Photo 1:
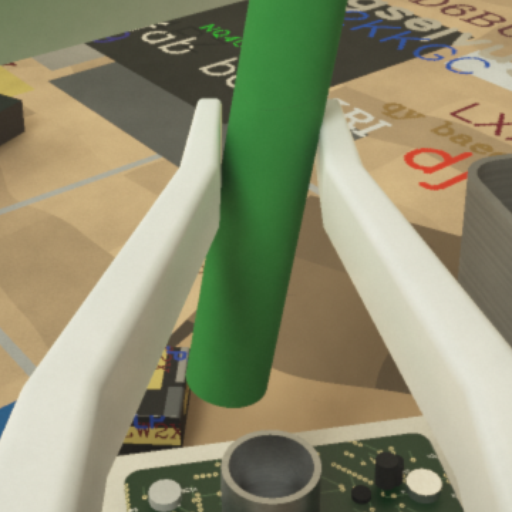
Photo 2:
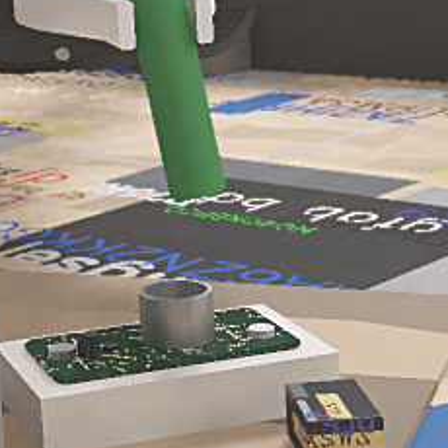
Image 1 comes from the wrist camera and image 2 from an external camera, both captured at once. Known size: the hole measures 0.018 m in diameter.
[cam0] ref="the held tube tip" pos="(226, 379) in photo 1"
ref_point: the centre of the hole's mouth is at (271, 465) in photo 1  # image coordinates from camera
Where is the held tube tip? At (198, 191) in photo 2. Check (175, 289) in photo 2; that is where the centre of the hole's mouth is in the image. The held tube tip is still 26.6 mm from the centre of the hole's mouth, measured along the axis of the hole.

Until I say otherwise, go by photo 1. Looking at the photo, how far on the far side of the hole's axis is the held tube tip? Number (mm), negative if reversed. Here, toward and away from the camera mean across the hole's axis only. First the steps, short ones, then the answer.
Photo 1: tip at (226, 379), hole at (271, 465)
Photo 2: tip at (198, 191), hole at (175, 289)
Let g be the gap along the axis, d the offset away from photo 1's camera, and s the offset to the right in photo 1
s ≈ -9.1 mm
In photo 1 it looks 15.6 mm out along the axis: 0.72 g + 0.69 d + 0.02 s = 15.6
In photo 2 it looks 27.3 mm out along the axis: 0.96 g - 0.28 d - 0.04 s = 27.3
Solving: g = 26.6 mm, d = -4.9 mm
Answer: -4.9
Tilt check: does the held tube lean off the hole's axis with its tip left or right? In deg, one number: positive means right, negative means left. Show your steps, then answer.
Tip at (226, 379)
50 mm back along its center line: (268, 155)
If it were straight, that would be at (224, 153)
The difference has a component of 44.1 px right
At about 5.63 px/mm, that's 44.1 / 5.63 = 7.8 mm
Its rear end leans asin(7.8 / 50) = 9° that way, so its tip points left
Answer: -9
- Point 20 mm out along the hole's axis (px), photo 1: (272, 389)
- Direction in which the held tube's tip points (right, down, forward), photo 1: [-0.16, 0.91, 0.38]
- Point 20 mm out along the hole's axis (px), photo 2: (171, 220)
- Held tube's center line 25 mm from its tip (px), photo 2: (179, 107)
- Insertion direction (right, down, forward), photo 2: [0.08, 0.99, 0.13]
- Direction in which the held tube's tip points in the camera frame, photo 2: [0.23, 0.96, 0.14]
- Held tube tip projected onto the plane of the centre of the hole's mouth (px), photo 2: (203, 282)
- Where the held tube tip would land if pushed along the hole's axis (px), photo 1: (227, 483)
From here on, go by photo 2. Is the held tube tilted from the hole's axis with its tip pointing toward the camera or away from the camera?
Away
